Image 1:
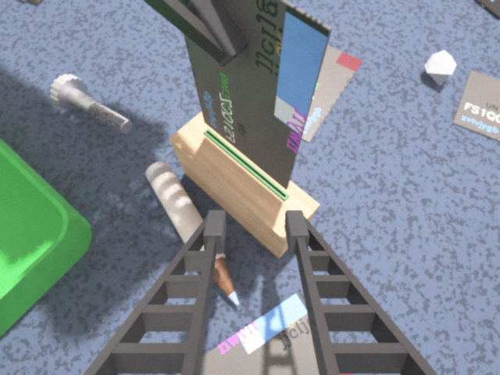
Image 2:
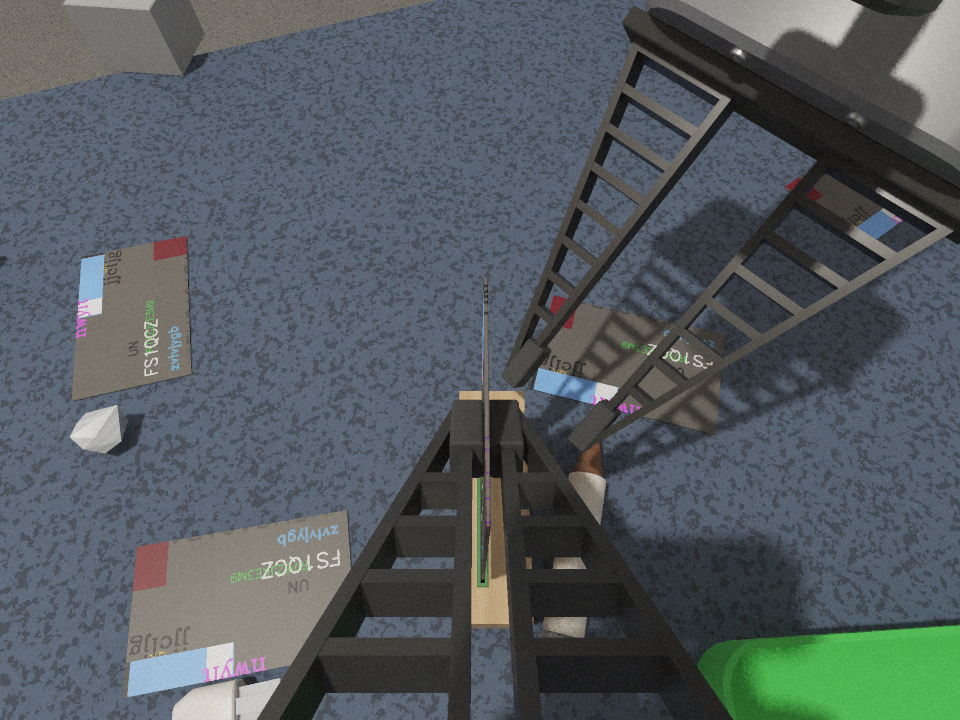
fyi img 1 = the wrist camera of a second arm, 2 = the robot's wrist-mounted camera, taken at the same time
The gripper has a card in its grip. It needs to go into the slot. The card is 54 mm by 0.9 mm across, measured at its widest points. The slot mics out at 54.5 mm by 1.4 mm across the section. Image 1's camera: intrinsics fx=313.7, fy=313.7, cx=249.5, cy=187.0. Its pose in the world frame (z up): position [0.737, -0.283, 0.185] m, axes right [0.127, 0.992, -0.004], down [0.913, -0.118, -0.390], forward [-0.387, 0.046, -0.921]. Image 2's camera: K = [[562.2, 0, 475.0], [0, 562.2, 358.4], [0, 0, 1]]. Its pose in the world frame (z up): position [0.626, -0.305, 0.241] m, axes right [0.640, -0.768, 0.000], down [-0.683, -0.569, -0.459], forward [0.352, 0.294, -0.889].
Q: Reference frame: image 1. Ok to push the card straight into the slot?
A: Yes. It's lined up and straight, so push it straight in.
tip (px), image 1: (244, 154)
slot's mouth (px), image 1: (244, 162)
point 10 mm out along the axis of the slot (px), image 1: (243, 152)
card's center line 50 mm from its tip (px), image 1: (241, 81)
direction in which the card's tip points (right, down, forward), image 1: [0.00, 0.39, 0.92]
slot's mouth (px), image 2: (482, 499)
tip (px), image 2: (482, 493)
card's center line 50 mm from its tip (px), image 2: (484, 445)
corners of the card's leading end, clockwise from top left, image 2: (480, 421), (483, 421), (484, 574), (481, 574)
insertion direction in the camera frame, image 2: [0.00, 0.46, 0.89]
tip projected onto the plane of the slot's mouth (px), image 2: (482, 499)
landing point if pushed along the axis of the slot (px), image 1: (244, 162)
